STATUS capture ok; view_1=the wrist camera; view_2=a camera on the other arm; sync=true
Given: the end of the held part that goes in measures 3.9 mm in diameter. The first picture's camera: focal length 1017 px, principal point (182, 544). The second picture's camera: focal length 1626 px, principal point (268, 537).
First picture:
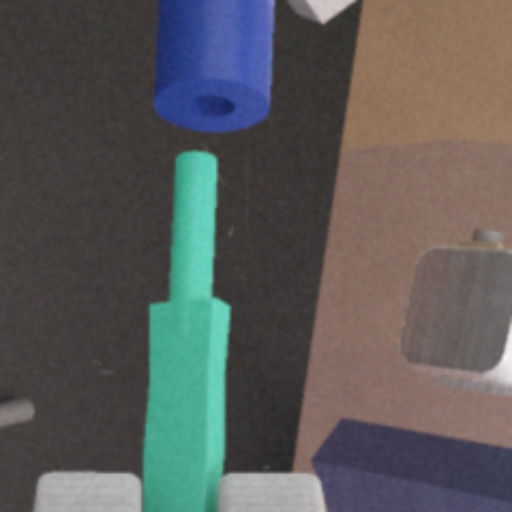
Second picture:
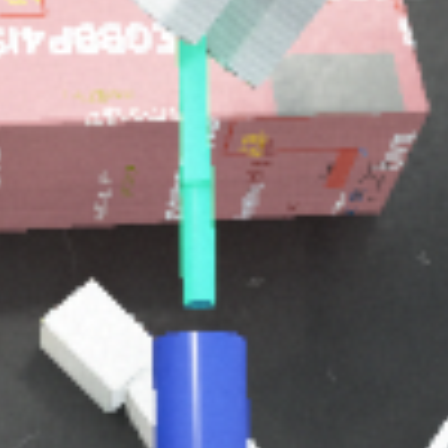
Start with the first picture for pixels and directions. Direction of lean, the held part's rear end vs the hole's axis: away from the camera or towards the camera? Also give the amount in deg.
0°
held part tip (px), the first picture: (196, 159)
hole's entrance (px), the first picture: (211, 106)
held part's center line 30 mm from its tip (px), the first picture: (182, 476)
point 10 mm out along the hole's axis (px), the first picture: (207, 211)
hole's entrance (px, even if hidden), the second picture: (199, 342)
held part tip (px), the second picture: (199, 304)
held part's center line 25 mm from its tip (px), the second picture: (193, 101)
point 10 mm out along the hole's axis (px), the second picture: (196, 259)
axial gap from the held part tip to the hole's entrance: 4.9 mm
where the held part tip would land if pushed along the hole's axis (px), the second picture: (200, 345)
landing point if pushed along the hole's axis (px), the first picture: (198, 108)

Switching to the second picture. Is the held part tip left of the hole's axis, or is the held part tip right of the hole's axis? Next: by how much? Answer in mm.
right, 0.2 mm

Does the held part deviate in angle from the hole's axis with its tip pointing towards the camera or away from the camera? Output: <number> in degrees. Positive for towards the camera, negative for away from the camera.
0
